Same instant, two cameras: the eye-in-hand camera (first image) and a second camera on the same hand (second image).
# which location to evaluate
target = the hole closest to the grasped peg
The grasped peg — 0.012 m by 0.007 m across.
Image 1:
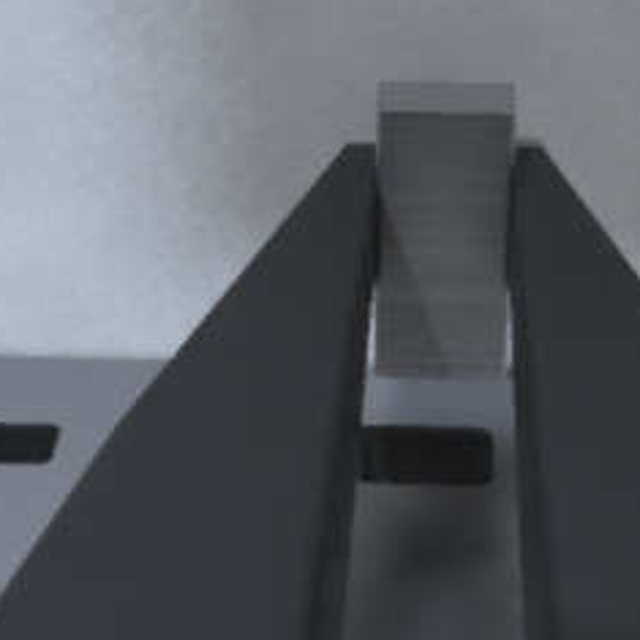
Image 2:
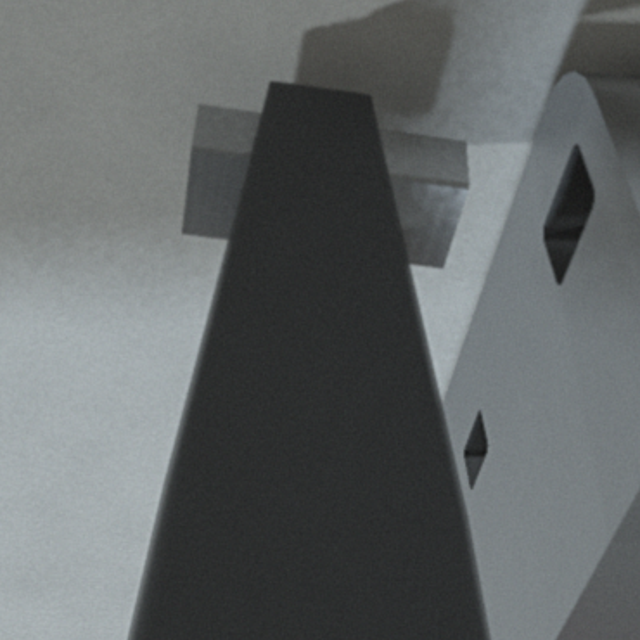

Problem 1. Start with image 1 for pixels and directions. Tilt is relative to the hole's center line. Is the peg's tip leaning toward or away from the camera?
It's leaning toward the camera.
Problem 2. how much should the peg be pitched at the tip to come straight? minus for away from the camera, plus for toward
-7°
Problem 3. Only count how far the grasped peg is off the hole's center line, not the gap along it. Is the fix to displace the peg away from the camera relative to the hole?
Yes
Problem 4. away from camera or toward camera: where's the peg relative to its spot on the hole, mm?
toward camera, 1 mm
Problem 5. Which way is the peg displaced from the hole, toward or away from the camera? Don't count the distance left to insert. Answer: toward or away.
toward
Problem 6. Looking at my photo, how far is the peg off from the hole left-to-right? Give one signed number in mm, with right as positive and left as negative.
+1 mm
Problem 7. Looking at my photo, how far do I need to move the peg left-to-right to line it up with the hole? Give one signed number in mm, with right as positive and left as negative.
-1 mm
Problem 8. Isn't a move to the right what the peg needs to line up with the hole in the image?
No
